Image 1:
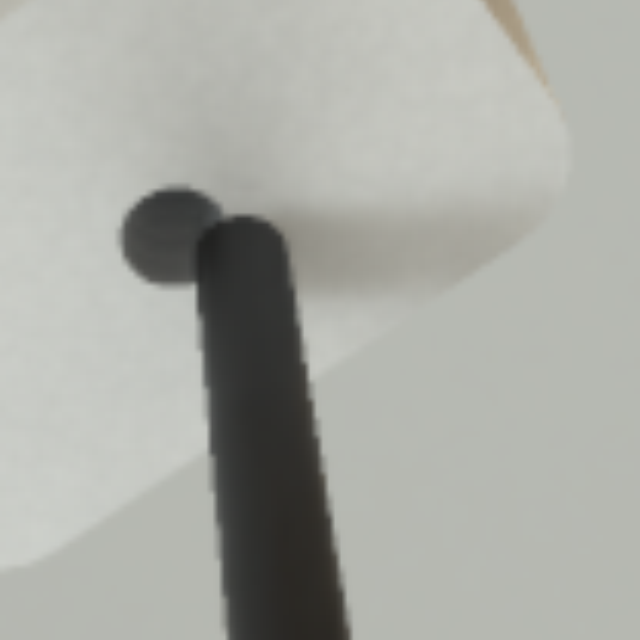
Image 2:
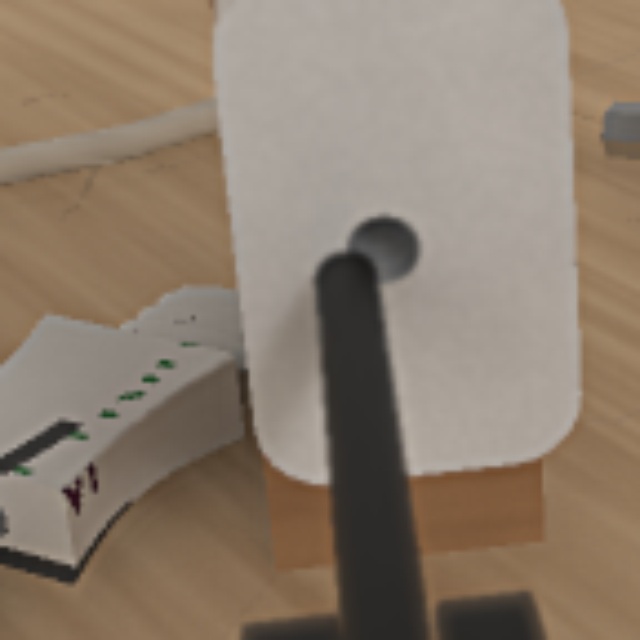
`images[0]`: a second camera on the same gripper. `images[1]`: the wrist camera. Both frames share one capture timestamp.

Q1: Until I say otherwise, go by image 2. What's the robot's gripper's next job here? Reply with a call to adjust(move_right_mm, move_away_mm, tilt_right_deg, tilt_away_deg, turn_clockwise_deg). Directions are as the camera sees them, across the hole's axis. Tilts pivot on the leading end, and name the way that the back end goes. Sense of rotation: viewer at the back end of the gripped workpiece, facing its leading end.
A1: adjust(2.5, -1.6, 0, 0, 0)

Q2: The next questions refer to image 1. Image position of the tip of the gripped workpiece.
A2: (241, 258)

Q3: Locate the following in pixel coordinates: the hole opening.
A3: (175, 238)

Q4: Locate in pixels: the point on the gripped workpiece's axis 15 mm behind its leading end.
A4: (262, 425)

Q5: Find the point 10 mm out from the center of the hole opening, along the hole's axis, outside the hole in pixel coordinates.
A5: (183, 343)

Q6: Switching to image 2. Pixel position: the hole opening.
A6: (383, 250)

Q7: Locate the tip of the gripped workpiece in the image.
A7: (346, 279)

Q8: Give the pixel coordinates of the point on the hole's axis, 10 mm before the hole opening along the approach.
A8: (394, 322)

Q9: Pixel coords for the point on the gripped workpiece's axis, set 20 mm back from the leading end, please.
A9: (364, 441)

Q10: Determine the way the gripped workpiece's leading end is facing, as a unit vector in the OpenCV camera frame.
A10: [-0.14, -0.39, 0.91]

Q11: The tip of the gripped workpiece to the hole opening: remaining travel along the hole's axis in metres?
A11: 0.000 m

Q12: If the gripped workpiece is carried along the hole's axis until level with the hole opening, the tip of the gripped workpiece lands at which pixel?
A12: (346, 278)

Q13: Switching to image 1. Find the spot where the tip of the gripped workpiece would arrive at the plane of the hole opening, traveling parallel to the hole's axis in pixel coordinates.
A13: (241, 257)

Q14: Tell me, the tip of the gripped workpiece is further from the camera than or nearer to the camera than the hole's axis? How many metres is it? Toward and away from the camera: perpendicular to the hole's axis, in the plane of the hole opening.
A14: 0.001 m further

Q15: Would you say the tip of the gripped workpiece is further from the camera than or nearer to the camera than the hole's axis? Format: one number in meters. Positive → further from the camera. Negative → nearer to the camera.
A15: 0.001
